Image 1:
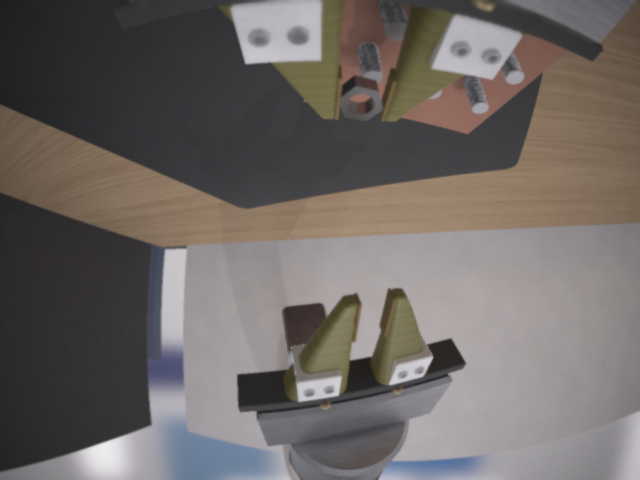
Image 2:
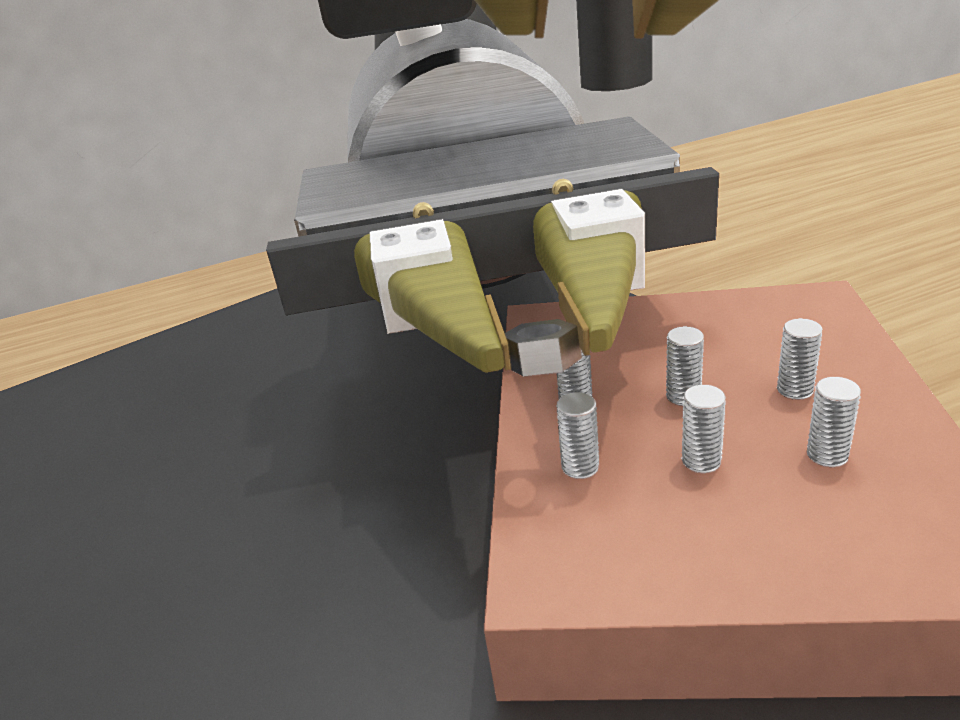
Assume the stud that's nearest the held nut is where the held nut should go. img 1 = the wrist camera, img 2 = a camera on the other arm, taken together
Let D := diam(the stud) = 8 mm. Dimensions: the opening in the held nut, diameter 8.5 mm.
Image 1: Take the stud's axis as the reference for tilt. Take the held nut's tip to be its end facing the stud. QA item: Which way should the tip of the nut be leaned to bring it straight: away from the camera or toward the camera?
The tip should be leaned 14° toward the camera.
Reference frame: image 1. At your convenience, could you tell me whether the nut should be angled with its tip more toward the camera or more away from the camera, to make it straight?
Toward
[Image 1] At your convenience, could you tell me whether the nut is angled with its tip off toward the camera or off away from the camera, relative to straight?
Away
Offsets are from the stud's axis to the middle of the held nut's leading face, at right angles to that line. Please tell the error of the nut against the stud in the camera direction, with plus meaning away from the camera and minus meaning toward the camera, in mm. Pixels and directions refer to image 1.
-3 mm
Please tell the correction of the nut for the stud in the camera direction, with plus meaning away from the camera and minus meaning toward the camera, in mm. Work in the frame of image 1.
+3 mm
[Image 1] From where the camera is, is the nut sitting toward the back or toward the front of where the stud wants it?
front
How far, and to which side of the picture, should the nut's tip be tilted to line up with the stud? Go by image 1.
2° to the right
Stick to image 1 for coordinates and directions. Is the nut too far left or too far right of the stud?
left
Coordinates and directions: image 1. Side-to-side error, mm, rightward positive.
-5 mm
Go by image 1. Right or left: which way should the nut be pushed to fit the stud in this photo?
It should be pushed to the right.
